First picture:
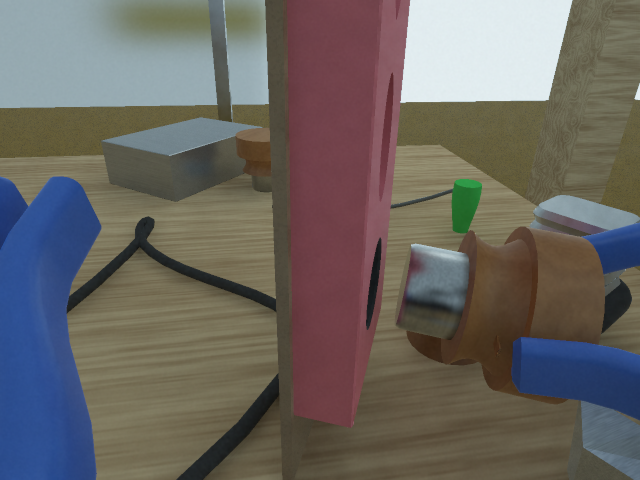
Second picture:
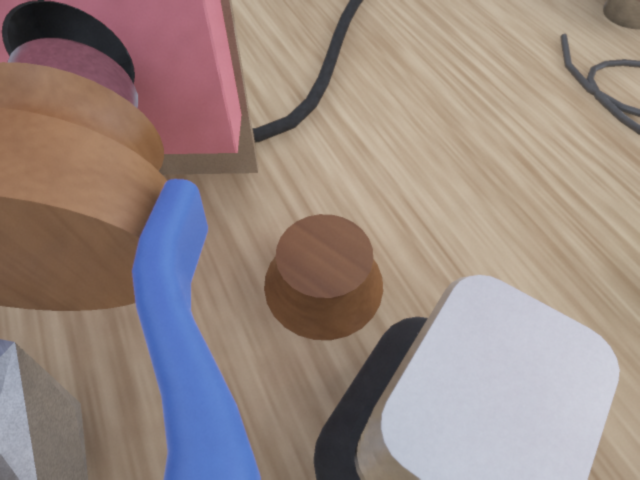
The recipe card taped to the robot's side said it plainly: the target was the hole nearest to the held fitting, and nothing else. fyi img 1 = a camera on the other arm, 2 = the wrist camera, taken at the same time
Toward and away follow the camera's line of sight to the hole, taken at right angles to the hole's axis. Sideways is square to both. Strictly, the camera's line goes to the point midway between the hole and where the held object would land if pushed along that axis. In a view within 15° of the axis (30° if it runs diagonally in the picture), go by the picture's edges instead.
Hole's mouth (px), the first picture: [374, 283]
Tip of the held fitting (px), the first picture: [402, 284]
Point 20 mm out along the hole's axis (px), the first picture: [430, 291]
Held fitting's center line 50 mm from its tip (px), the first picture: [545, 315]
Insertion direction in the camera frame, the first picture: [-0.97, -0.13, 0.22]
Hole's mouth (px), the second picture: [71, 59]
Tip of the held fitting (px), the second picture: [77, 85]
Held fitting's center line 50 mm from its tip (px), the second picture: [35, 247]
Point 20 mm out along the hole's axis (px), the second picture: [50, 106]
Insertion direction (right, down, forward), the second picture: [-0.04, -0.83, 0.55]
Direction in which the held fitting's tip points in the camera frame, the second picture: [-0.07, -0.88, 0.47]
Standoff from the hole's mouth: 10.0 mm
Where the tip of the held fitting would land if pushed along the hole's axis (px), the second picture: [86, 62]
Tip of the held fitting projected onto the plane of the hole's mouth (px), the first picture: [375, 280]
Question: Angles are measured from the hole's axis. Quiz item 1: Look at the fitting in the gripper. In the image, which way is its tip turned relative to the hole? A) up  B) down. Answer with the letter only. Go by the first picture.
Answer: A
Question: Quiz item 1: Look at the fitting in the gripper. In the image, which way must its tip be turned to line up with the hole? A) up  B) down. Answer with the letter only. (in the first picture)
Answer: B
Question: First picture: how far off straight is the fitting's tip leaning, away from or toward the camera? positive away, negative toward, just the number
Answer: -5°
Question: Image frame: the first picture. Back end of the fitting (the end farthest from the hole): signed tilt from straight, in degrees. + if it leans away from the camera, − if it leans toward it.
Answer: 5°
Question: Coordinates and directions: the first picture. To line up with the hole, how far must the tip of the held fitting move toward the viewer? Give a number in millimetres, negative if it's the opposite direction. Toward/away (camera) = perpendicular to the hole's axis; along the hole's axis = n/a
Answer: 3.8
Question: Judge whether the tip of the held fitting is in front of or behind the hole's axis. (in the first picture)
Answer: Behind
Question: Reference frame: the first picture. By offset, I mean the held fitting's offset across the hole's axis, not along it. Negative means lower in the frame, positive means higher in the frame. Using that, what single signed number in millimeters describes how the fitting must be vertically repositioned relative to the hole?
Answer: -1.0 mm
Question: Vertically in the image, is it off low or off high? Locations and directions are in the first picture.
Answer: High
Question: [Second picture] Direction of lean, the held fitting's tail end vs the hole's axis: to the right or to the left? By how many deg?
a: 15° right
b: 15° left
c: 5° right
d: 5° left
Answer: c
